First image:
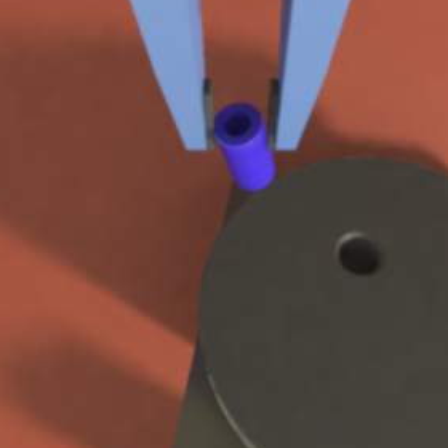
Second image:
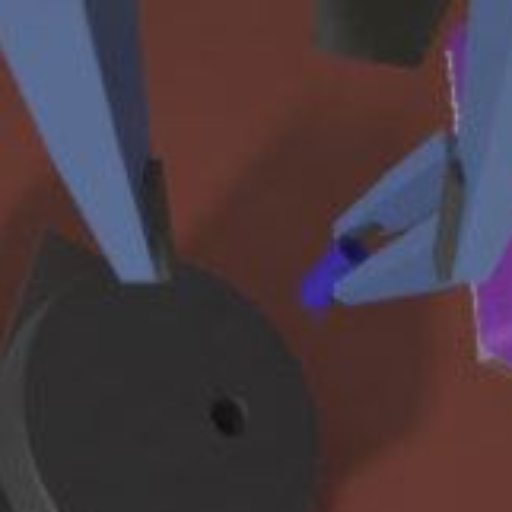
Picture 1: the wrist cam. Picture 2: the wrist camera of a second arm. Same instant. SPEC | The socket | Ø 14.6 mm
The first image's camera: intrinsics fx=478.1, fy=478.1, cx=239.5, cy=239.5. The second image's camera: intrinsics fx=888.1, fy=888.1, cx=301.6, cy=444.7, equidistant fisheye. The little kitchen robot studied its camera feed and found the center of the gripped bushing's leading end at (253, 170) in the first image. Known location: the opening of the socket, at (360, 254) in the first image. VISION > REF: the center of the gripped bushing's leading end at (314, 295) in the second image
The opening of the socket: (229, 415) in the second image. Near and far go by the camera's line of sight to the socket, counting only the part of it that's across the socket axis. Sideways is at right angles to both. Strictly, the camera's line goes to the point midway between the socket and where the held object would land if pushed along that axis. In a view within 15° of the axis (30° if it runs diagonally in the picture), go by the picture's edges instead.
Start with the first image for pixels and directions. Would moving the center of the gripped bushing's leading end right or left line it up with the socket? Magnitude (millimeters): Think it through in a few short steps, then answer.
Leading end at (253, 170), socket at (360, 254)
Gap along the axis ≈ 34.0 mm
Pushed straight in, it lands at (251, 227)
Its miss has a component of 111.6 px left
Scale that way ≈ 2.86 px/mm
Offset = 111.6 / 2.86 = 39.0 mm
=> 39.0 mm right
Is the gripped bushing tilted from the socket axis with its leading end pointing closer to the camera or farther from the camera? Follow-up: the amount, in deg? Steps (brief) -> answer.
Leading end at (253, 170)
20 mm back along its center line: (241, 137)
If it were straight, that would be at (254, 124)
The difference has a component of 13.9 px closer to the camera
At about 3.08 px/mm, that's 13.9 / 3.08 = 4.5 mm
Its back end leans asin(4.5 / 20) = 13° that way, so its leading end points farther from the camera
=> 13° farther
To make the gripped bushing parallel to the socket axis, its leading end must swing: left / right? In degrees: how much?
6° left
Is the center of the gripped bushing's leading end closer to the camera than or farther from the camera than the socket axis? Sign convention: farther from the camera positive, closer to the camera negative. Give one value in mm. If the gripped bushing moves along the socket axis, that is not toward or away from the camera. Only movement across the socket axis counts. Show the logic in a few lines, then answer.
The first image: leading end at (253, 170), socket at (360, 254)
The second image: leading end at (314, 295), socket at (229, 415)
Let g be the gap along the axis, d the offset away from the first image's camera, and s the offset to the right in the first image
s ≈ -39.0 mm
In the first image it looks 9.3 mm out along the axis: 0.49 g + 0.85 d + 0.2 s = 9.3
In the second image it looks -25.6 mm across the axis (down is positive): 0.74 d + 0.67 s = -25.6
Solving: g = 33.7 mm, d = 0.7 mm
=> 0.7
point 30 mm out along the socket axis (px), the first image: (382, 208)
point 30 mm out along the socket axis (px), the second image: (282, 390)
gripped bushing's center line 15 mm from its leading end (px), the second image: (335, 270)
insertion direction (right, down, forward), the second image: [-0.64, 0.24, 0.73]
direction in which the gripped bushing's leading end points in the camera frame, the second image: [-0.47, 0.43, 0.77]
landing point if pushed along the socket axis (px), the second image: (255, 328)
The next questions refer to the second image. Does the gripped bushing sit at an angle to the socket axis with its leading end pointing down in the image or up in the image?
down
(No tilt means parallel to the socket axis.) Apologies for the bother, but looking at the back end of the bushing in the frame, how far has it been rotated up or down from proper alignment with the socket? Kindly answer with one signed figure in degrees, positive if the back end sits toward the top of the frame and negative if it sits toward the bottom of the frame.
+14°
